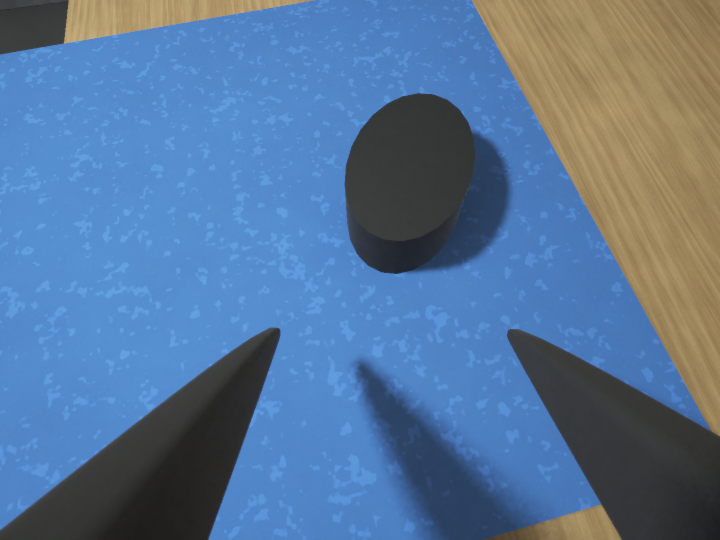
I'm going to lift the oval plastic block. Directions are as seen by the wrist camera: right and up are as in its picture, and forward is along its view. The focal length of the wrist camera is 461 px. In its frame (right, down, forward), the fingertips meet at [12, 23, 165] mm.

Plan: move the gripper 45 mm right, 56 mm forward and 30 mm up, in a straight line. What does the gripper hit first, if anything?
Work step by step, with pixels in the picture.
Path of the gripper's tip: [393, 333] to [479, 253]
Height above the table: 42 mm to 4 mm
After 67 mm, a finger hits the oval plastic block at [380, 260].
Answer: The oval plastic block

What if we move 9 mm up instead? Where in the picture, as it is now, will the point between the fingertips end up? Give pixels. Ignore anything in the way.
[393, 308]

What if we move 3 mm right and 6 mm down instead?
[401, 350]

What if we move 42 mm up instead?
[393, 216]

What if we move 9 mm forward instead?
[391, 329]

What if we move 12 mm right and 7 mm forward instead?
[425, 330]

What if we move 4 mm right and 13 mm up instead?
[405, 297]

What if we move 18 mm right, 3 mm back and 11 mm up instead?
[444, 301]

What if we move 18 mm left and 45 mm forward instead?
[347, 319]
